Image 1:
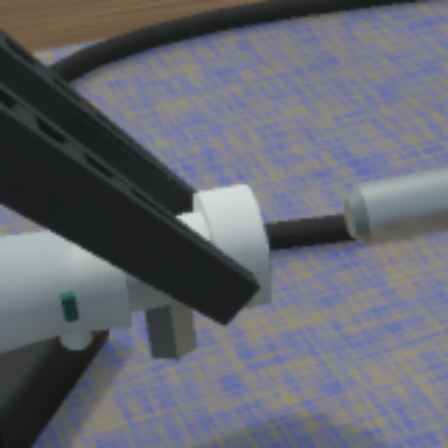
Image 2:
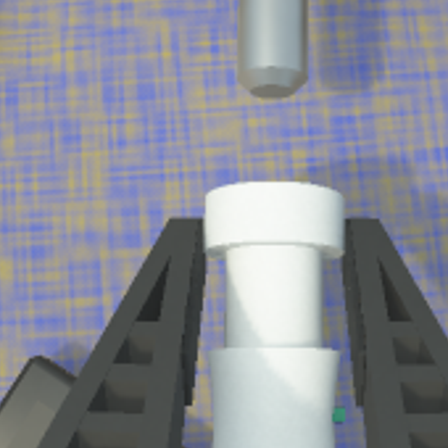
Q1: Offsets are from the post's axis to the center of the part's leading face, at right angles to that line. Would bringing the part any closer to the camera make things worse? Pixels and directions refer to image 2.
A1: No
